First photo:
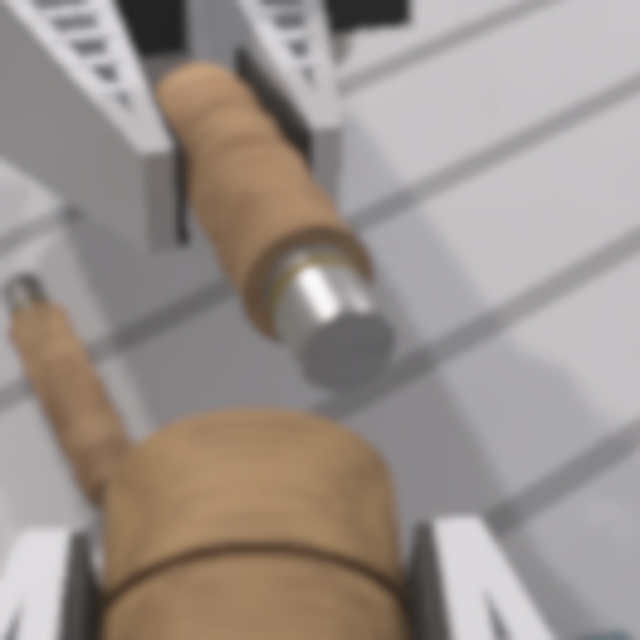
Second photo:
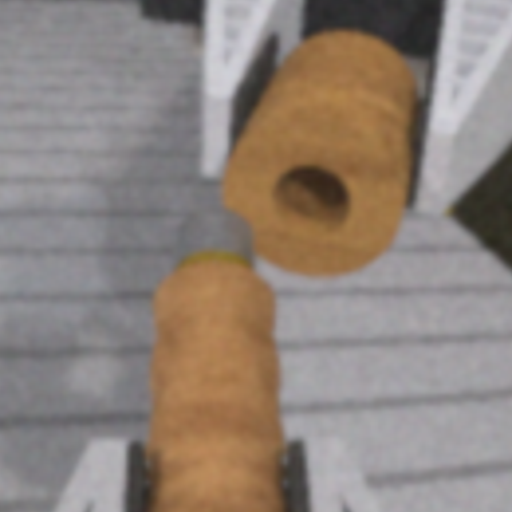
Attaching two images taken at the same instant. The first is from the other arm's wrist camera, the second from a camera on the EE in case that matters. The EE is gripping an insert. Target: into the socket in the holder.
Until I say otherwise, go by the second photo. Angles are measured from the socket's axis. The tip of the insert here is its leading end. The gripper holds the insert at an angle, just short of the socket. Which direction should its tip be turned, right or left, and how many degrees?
Right, 17.5 degrees
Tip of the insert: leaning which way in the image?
Left
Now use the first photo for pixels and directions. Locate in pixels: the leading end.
(349, 351)
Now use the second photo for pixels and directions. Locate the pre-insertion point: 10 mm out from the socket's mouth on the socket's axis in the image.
(297, 239)
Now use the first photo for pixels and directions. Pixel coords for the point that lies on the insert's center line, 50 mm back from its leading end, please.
(207, 126)
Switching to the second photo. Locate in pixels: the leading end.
(213, 236)
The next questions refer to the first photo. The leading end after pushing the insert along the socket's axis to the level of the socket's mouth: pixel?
(363, 485)
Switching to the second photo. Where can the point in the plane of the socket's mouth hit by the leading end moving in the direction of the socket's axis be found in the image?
(243, 176)
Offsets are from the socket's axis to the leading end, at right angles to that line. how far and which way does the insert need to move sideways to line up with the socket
10 mm right
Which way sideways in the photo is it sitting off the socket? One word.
left
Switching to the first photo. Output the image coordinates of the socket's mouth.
(250, 502)
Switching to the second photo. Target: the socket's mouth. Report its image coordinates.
(311, 200)
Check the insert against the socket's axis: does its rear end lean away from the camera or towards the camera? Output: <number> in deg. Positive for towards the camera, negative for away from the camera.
-5.8
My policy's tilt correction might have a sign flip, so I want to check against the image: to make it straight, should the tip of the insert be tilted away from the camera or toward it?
The tip should be tilted away from the camera.
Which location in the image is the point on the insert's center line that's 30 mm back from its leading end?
(216, 443)
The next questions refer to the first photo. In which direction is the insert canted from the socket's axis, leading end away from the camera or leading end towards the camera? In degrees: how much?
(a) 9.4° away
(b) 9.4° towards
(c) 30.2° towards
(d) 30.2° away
b
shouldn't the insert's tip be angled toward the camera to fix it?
no
